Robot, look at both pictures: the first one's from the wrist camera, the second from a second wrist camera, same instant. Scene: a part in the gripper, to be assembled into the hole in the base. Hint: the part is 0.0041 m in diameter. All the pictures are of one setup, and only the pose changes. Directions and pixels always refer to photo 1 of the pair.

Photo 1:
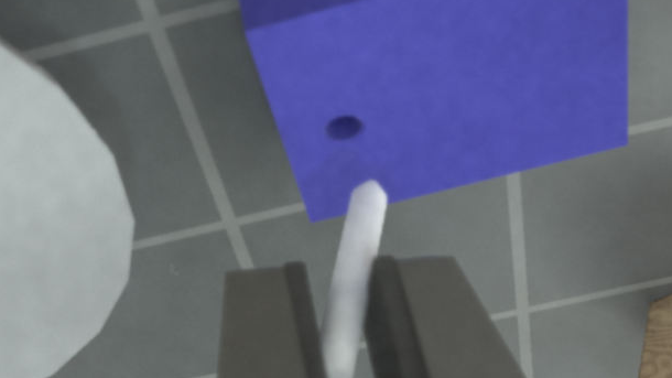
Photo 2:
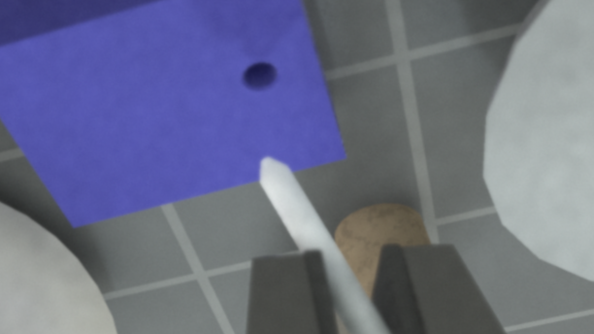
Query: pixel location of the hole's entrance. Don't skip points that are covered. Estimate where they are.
[343, 130]

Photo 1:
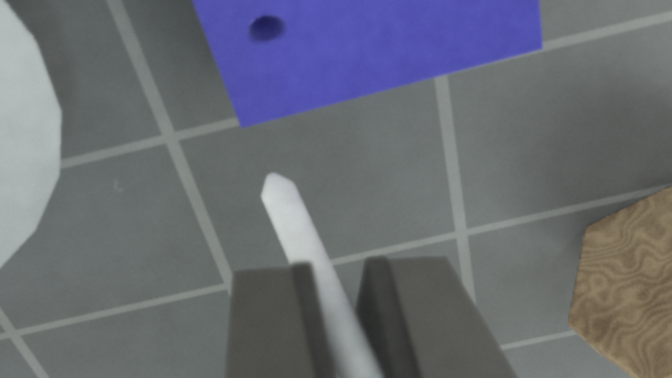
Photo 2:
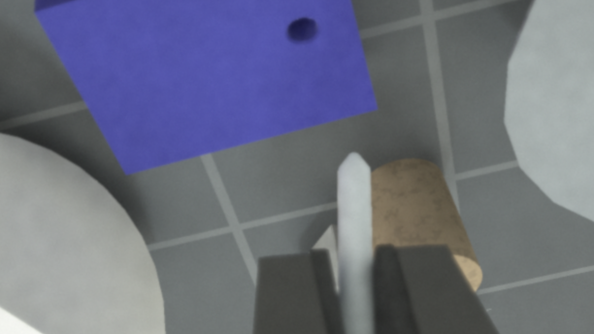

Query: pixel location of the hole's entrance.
[266, 30]

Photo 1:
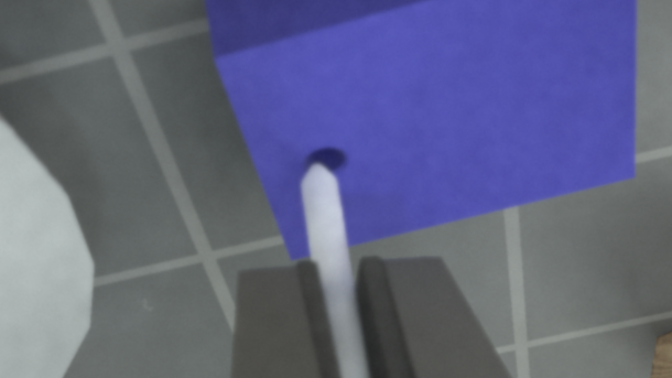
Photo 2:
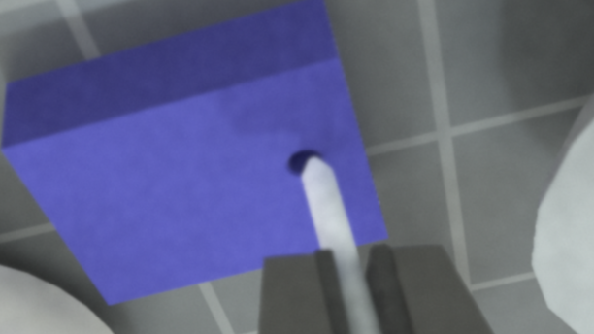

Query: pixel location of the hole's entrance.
[325, 163]

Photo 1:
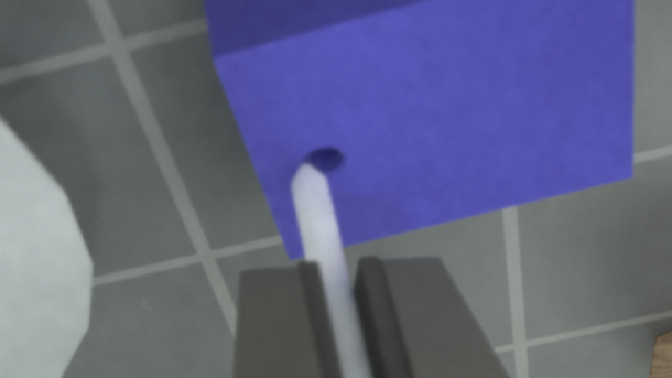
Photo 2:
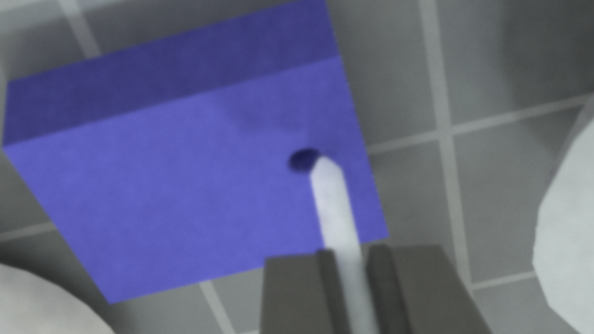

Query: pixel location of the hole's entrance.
[323, 162]
